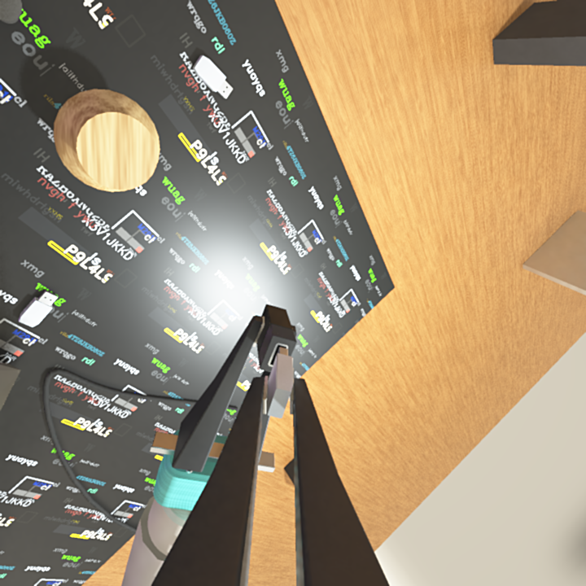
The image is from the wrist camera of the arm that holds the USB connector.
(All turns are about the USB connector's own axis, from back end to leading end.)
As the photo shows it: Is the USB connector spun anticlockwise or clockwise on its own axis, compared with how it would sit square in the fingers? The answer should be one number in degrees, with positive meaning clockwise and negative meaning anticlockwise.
15
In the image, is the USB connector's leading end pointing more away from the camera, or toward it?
away
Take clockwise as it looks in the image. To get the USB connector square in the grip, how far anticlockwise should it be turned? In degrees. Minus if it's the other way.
15
